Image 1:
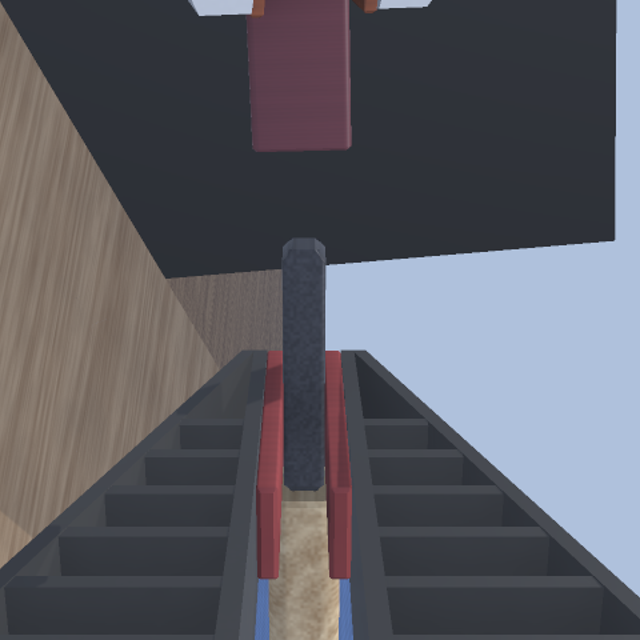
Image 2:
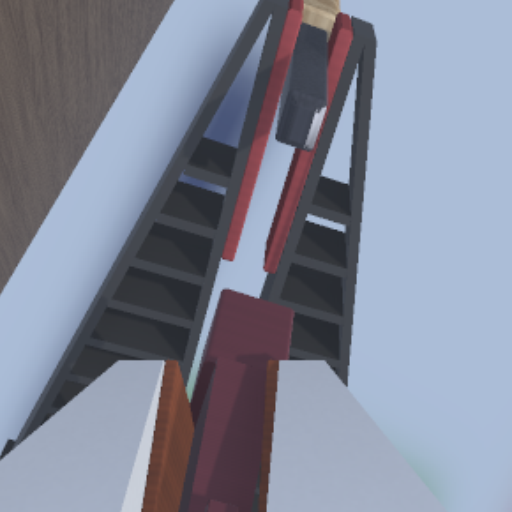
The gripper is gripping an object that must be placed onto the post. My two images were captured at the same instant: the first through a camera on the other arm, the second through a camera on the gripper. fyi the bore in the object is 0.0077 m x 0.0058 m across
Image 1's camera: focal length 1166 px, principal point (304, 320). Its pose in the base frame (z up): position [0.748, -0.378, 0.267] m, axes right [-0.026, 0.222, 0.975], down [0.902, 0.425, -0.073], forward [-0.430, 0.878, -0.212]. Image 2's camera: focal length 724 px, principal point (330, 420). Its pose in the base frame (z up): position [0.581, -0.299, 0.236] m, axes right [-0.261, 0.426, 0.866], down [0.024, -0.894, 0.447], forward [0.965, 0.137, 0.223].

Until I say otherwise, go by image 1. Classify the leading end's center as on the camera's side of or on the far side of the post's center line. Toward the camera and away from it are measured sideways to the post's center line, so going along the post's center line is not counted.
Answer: camera's side

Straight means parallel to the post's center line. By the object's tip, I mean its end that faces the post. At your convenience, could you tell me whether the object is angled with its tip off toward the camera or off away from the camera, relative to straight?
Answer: Away

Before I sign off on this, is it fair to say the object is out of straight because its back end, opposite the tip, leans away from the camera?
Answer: No

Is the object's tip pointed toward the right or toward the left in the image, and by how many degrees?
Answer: Toward the right, 2°

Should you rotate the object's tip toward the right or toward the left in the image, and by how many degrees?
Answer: Toward the left, 2°

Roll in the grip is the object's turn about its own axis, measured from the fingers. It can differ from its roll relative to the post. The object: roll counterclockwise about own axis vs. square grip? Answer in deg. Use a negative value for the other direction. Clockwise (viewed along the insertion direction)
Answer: -20
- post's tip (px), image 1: (304, 243)
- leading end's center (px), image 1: (302, 137)
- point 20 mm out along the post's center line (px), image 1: (304, 85)
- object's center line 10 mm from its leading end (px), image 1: (299, 39)
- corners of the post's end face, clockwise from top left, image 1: (289, 236), (318, 236), (319, 250), (288, 250)
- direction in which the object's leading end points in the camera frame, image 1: [0.03, 0.92, 0.39]
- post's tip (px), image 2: (300, 125)
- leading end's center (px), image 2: (247, 330)
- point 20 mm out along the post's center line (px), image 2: (295, 193)
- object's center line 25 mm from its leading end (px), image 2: (221, 467)
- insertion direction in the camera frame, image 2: [0.00, -0.69, 0.73]
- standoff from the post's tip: 18 mm
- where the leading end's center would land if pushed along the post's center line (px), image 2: (257, 259)
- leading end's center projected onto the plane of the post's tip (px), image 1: (302, 303)

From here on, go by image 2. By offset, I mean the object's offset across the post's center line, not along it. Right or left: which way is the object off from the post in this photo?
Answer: It's off to the left.

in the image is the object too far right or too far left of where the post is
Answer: too far left

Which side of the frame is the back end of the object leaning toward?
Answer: Left
